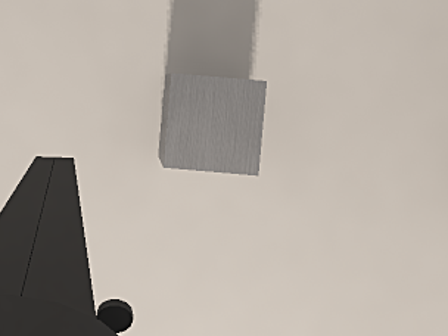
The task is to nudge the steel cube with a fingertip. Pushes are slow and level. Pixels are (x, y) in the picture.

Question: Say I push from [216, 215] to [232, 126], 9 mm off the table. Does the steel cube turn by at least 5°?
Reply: Yes.
